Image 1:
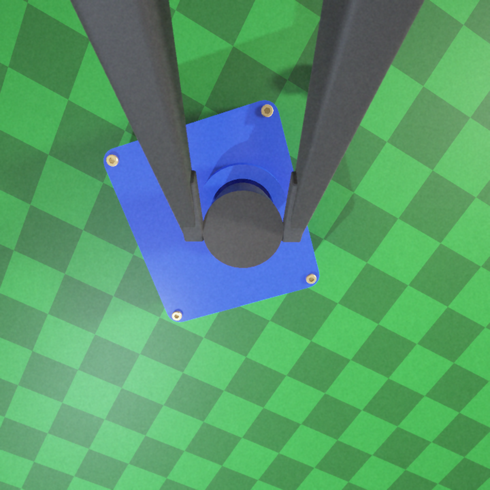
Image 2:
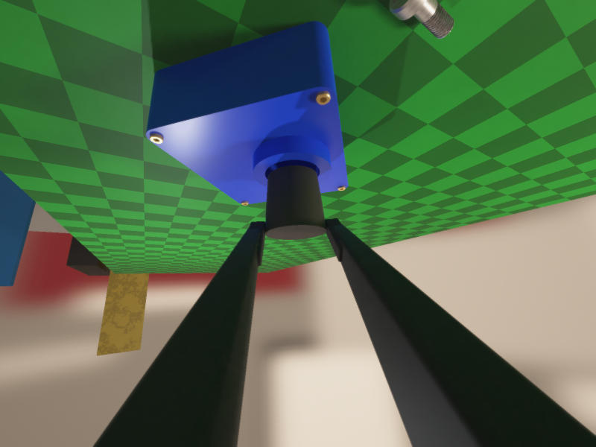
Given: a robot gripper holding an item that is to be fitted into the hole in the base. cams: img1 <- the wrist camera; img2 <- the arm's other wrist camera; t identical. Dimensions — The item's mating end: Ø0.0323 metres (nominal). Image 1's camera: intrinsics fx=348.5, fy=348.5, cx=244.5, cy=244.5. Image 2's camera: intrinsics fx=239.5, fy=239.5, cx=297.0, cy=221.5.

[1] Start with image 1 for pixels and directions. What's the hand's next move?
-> It's lined up and straight, so push it straight in.
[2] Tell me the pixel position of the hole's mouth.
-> [242, 210]
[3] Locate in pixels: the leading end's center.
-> [242, 211]
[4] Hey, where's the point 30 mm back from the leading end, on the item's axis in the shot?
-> [242, 228]
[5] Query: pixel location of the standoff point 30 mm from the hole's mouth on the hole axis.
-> [242, 226]
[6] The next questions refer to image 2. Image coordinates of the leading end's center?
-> [292, 177]
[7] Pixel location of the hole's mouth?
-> [292, 174]
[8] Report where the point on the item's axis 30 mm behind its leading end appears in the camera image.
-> [295, 226]
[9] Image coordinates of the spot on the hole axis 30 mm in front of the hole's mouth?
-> [295, 222]
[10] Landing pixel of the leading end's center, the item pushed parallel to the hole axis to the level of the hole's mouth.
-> [292, 174]
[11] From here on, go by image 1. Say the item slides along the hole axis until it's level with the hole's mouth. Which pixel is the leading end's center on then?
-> [242, 210]
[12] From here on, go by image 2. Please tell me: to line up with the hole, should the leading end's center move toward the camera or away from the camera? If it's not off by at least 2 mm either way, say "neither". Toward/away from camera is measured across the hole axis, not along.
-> neither
